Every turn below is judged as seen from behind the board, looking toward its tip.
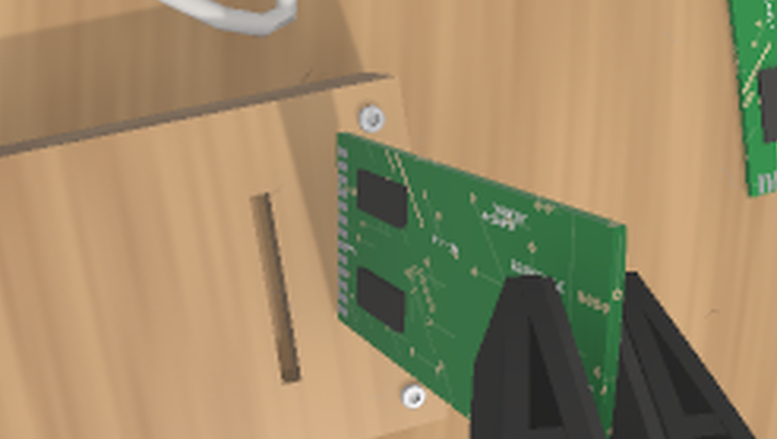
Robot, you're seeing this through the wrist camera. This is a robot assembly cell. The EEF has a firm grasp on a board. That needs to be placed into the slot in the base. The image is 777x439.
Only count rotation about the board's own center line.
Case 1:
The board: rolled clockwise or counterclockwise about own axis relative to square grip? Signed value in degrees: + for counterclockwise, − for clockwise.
2
